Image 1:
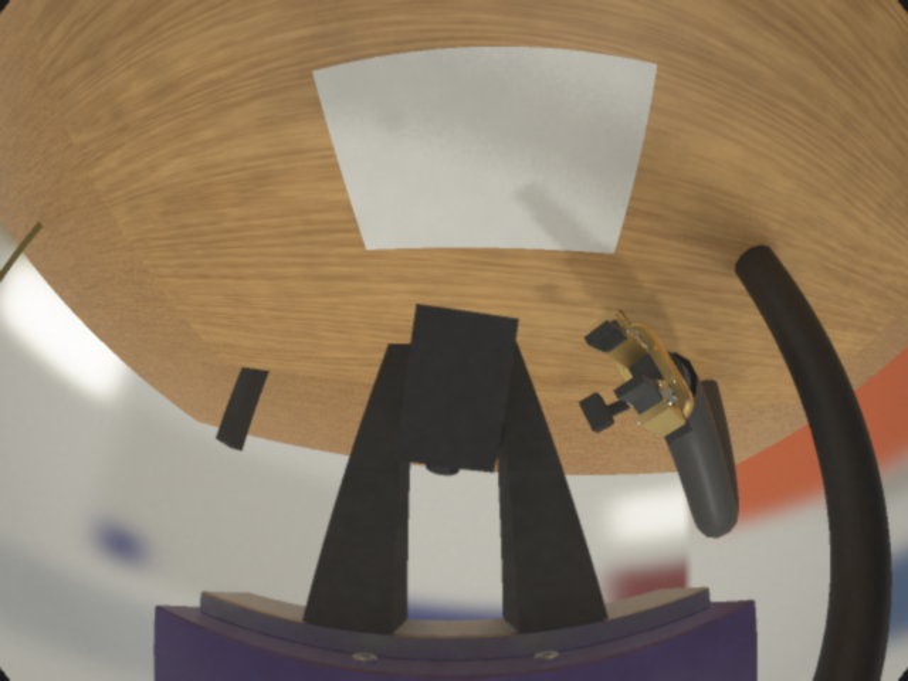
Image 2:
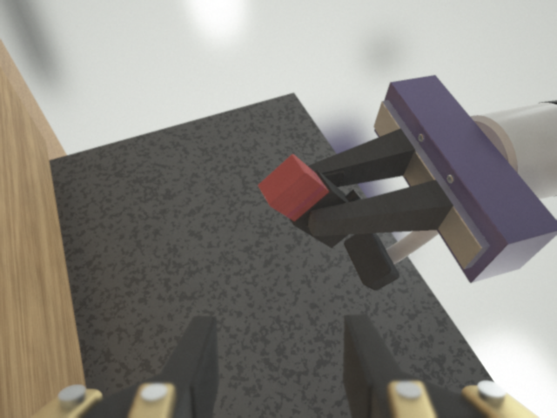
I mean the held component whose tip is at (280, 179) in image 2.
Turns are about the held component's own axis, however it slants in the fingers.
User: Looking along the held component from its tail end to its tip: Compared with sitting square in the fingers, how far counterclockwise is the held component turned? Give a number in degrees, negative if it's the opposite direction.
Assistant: -9
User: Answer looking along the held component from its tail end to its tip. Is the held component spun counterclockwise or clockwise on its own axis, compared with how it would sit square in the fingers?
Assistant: clockwise
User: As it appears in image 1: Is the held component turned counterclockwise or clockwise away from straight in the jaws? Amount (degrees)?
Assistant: 9° clockwise
